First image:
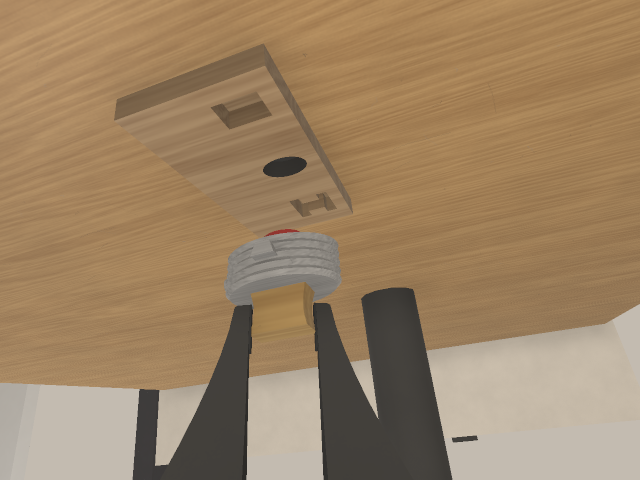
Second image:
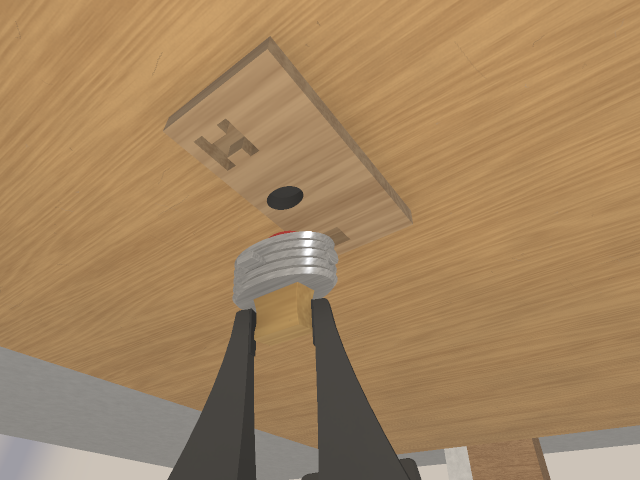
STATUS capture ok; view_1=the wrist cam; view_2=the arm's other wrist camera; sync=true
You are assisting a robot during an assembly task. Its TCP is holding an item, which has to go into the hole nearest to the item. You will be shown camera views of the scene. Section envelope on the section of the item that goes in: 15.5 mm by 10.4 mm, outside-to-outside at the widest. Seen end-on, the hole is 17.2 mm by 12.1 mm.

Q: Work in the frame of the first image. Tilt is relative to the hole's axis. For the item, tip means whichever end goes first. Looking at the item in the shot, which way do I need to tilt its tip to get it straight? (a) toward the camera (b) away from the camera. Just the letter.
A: a
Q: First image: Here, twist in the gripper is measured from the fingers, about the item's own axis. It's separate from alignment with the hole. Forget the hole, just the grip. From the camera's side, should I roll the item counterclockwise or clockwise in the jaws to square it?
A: clockwise
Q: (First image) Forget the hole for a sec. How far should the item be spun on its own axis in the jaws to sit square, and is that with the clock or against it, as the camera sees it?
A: 24 degrees with the clock
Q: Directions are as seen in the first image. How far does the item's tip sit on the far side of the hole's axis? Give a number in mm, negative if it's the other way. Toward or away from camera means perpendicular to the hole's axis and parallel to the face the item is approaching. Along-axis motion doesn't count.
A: 4.9
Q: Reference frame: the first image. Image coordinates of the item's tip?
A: x=282, y=237
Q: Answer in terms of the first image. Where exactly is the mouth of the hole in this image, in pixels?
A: x=284, y=167
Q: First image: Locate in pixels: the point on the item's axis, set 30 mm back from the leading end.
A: x=283, y=316
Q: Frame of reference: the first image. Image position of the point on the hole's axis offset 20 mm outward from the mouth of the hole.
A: x=288, y=214
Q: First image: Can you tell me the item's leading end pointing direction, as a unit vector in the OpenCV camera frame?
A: [-0.06, -0.84, 0.53]
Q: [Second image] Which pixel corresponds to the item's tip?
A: x=282, y=240
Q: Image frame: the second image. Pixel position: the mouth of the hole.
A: x=284, y=198
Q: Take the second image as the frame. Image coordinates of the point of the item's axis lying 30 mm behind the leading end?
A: x=283, y=318
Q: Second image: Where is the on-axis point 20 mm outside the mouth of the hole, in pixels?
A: x=281, y=235
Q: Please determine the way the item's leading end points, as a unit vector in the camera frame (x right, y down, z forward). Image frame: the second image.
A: [-0.06, -0.84, 0.53]
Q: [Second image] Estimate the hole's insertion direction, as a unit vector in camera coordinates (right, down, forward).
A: [0.02, -0.78, 0.63]
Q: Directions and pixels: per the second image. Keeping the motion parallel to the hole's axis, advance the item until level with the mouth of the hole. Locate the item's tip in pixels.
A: x=287, y=188
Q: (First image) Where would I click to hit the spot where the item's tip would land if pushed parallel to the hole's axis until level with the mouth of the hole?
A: x=277, y=175
